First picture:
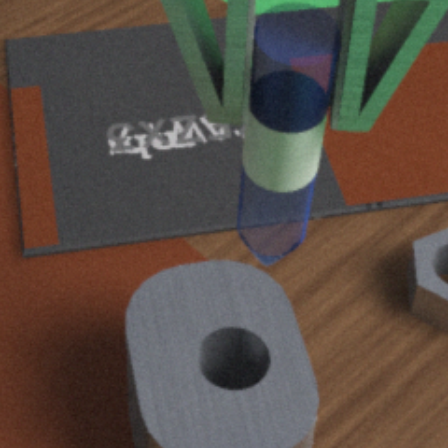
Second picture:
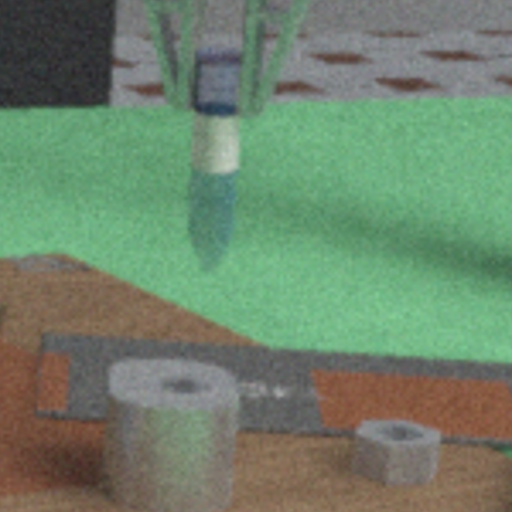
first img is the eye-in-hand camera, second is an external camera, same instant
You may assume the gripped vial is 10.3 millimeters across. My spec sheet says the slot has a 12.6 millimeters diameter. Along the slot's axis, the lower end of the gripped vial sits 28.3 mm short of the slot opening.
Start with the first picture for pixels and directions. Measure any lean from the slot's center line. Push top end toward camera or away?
away
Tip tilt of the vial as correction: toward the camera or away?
As correction, the tip should be tilted 9° toward the camera.
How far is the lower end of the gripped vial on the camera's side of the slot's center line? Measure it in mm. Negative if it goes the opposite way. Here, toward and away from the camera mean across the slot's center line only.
+1
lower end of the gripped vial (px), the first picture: [267, 258]
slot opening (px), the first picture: [233, 357]
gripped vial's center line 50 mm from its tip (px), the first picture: [296, 40]
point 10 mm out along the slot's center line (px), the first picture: [236, 322]
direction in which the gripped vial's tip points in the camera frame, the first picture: [-0.03, 0.67, 0.74]
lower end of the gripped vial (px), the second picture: [208, 270]
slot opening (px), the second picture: [183, 385]
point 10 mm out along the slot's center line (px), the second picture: [186, 344]
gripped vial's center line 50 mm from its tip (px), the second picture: [219, 59]
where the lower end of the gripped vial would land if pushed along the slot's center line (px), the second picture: [198, 389]
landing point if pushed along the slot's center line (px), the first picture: [256, 366]
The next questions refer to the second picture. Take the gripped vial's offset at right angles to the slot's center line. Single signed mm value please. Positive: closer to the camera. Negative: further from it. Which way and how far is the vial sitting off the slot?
2
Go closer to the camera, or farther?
Farther.
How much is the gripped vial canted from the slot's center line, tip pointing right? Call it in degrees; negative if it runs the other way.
+1
